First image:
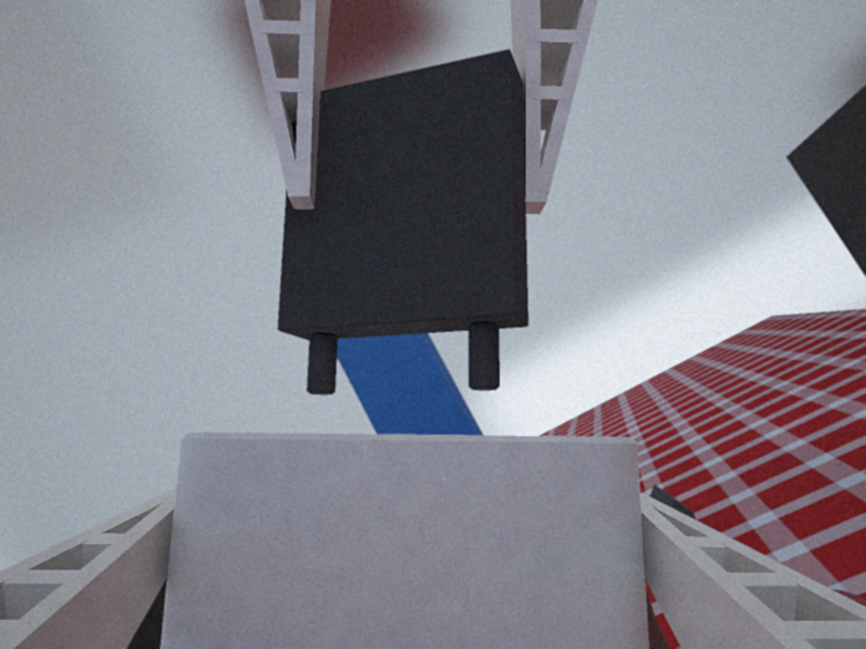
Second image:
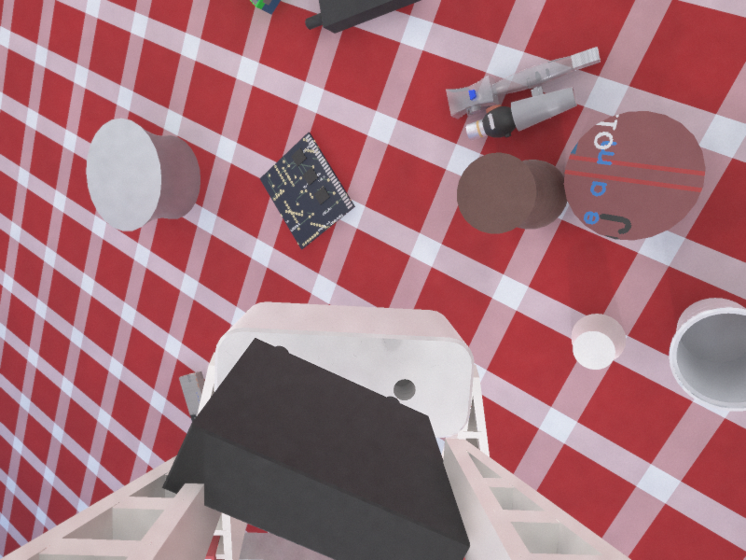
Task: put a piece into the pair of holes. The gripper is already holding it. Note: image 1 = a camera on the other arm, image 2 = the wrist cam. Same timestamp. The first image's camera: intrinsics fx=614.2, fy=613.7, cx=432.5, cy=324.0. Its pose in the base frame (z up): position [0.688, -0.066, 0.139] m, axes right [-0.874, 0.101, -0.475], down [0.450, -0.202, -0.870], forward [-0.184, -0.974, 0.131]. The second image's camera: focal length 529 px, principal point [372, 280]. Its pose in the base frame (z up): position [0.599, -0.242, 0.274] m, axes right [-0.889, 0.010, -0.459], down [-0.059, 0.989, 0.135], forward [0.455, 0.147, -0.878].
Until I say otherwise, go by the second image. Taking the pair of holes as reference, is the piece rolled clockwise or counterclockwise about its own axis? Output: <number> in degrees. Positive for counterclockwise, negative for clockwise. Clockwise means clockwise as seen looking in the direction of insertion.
-22.5
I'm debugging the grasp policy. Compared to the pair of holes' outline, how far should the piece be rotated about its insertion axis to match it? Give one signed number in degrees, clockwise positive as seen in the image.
-22.5°
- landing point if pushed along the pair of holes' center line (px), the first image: [397, 437]
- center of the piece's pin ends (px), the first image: [398, 391]
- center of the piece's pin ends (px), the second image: [335, 380]
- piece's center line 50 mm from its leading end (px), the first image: [403, 162]
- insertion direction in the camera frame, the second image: [-0.03, -0.15, 0.99]
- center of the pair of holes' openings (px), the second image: [347, 387]
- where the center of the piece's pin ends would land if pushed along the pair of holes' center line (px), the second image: [336, 371]
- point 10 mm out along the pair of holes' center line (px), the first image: [416, 384]
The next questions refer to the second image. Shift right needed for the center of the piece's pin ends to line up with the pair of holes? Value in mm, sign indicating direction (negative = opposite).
3.8
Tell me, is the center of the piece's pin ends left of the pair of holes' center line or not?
yes
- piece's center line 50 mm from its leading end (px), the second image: [325, 465]
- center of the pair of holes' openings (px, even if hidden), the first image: [416, 436]
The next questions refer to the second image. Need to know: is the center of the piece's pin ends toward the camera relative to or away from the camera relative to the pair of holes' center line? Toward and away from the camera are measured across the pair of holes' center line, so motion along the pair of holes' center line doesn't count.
toward
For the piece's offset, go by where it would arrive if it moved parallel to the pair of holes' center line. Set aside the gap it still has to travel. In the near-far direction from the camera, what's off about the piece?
It's too near the camera.
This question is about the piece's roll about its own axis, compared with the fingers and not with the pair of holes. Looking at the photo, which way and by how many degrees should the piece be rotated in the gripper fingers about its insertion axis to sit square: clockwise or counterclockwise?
counterclockwise, 22.5°
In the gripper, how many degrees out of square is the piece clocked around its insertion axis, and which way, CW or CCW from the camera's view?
22.5° CW
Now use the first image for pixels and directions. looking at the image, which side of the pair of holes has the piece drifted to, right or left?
left
